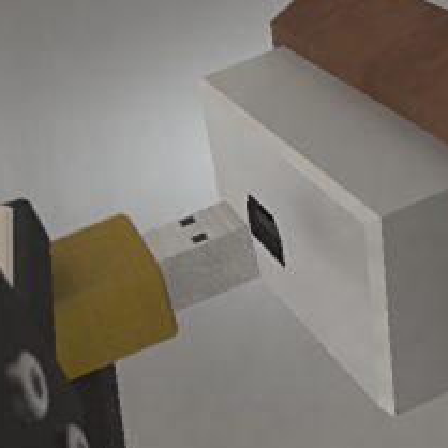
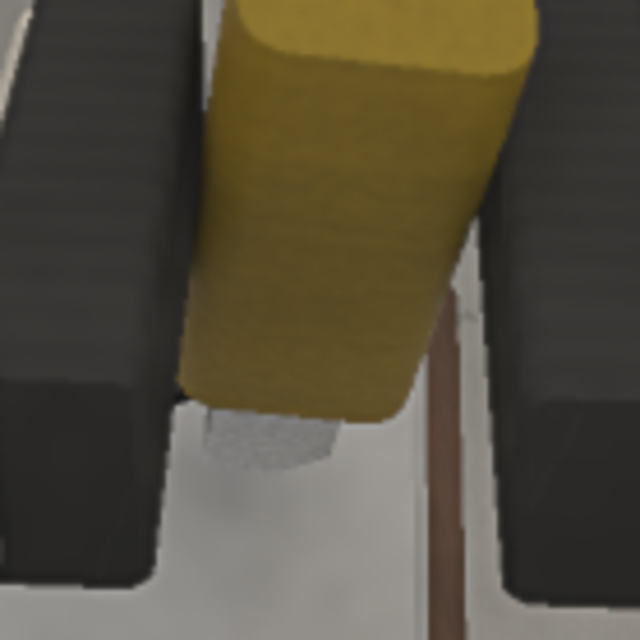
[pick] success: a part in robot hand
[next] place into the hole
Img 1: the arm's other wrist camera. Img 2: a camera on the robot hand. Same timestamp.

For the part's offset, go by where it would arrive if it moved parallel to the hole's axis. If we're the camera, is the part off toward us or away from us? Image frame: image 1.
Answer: toward us

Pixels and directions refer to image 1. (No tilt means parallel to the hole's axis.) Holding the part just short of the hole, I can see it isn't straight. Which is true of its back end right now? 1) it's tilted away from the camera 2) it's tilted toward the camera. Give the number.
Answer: 1

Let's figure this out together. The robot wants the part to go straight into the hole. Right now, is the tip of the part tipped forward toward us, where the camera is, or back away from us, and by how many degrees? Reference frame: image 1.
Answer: Forward toward us, 4 degrees.
